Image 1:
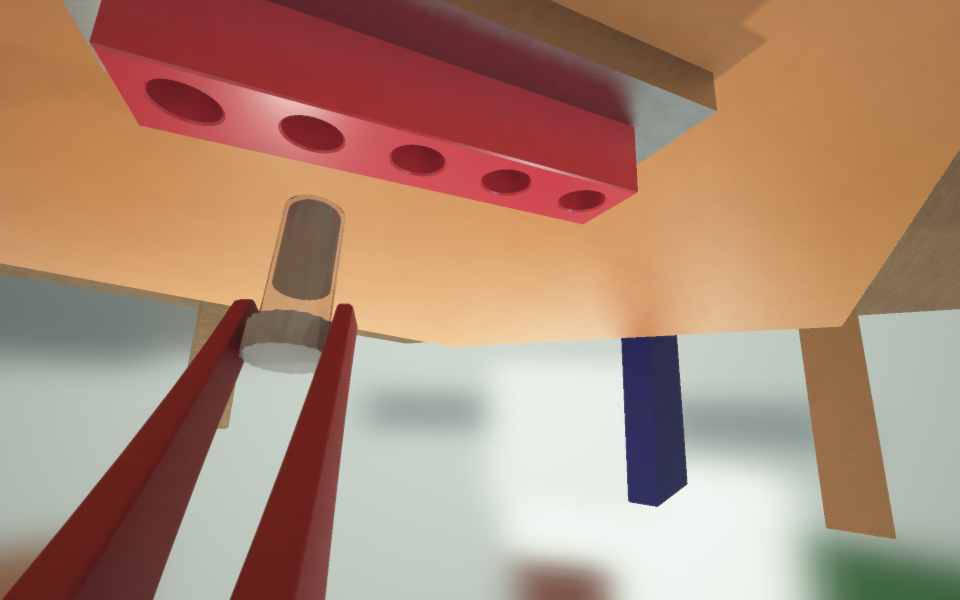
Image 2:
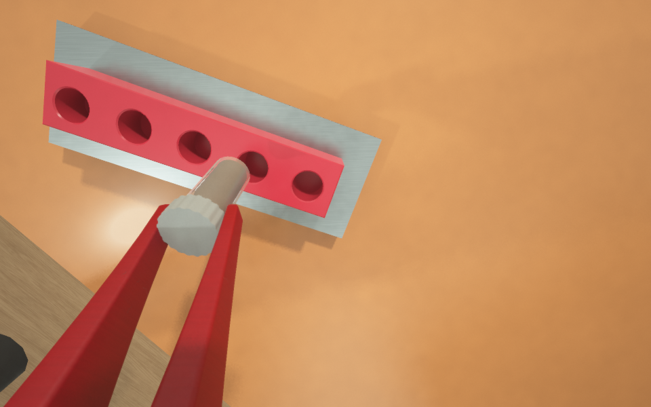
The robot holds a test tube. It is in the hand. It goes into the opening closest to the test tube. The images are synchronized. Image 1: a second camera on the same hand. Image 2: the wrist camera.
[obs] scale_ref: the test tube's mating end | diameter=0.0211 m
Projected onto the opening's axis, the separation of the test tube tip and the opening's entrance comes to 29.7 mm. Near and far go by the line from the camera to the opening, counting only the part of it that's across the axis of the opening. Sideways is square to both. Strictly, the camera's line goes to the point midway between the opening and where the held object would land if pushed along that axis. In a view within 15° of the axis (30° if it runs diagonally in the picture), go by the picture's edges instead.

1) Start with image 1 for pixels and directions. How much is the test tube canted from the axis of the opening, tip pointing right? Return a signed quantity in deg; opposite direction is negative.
3

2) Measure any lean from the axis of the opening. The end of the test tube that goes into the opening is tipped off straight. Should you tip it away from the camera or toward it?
toward

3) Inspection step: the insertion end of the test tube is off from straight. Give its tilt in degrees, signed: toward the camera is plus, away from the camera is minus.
-16°

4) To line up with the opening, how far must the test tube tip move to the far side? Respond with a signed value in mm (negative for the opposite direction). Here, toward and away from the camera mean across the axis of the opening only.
-0.9

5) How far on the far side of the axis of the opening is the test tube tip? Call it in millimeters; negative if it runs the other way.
0.9

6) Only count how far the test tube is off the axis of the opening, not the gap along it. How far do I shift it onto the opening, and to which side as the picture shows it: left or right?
4.5 mm to the left

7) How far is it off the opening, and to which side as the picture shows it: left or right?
4.5 mm to the right
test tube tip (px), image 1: (315, 212)
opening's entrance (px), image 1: (312, 135)
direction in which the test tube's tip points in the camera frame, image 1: [-0.04, -0.88, 0.48]
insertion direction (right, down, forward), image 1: [0.03, -0.97, 0.23]
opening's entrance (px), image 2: (251, 167)
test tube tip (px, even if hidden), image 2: (232, 172)
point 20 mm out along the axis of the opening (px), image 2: (244, 173)
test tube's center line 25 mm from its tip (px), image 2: (216, 194)
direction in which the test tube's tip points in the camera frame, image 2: [0.06, -0.55, 0.84]
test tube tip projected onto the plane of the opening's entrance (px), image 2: (245, 164)
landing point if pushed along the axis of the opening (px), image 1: (325, 140)

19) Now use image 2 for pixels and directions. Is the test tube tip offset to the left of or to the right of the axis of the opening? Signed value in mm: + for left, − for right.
3.9
